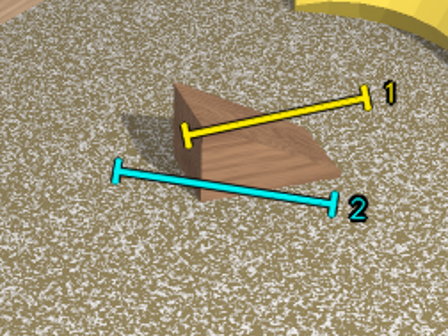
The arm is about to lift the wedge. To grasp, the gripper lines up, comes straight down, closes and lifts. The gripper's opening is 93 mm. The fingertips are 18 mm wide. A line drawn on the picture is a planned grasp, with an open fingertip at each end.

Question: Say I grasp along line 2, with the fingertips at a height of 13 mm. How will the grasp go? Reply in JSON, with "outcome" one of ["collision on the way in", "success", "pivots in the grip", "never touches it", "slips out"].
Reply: {"outcome": "slips out"}
